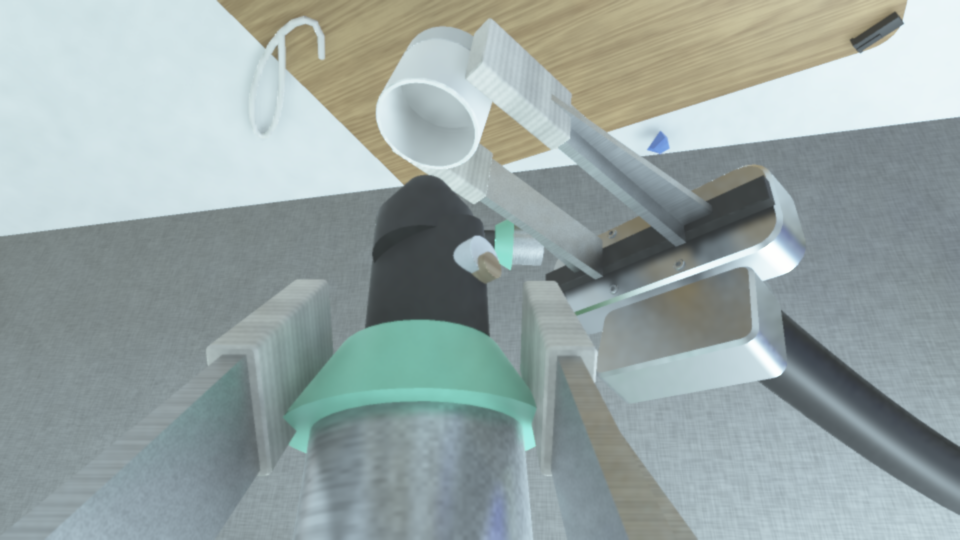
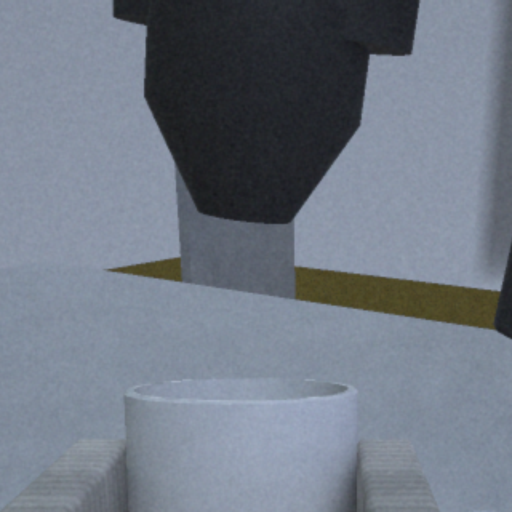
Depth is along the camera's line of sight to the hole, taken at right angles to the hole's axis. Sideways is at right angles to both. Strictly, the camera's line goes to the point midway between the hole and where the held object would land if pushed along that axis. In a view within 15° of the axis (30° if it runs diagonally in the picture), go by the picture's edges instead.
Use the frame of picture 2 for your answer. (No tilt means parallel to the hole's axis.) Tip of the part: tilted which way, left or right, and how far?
6° to the left
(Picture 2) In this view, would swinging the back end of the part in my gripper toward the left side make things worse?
No
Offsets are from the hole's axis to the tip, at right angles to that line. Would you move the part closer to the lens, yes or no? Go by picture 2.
No
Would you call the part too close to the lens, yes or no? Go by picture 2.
Yes
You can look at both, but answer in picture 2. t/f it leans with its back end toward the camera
true
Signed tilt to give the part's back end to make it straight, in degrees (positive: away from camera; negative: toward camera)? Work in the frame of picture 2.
+13°
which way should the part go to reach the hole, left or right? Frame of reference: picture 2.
left
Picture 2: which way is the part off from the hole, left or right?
right
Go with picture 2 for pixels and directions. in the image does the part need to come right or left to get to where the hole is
left
